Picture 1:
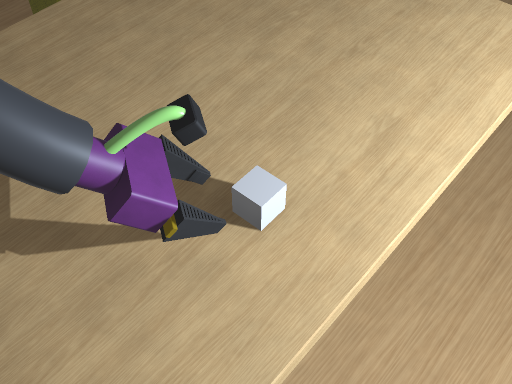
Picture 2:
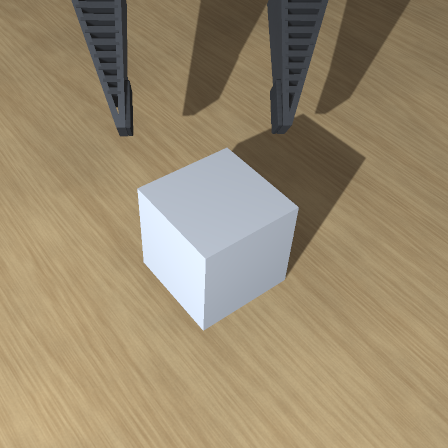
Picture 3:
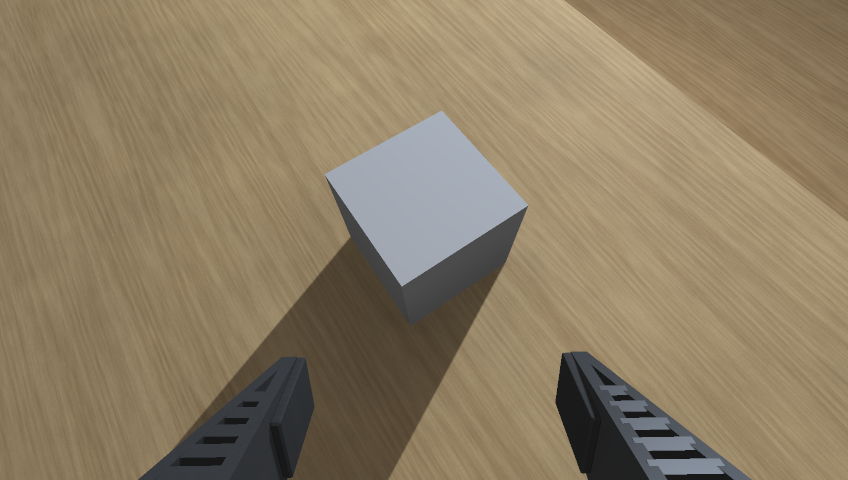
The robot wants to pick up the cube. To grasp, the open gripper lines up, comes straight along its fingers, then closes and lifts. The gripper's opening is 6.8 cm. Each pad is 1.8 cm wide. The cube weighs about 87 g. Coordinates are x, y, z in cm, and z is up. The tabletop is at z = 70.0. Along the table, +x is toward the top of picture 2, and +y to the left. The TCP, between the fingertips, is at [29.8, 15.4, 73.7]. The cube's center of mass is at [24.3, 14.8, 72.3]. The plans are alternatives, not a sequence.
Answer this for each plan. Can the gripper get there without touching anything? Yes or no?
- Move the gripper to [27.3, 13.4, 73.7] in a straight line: Yes
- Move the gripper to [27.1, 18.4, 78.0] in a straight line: Yes
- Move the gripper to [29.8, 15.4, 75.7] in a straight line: Yes
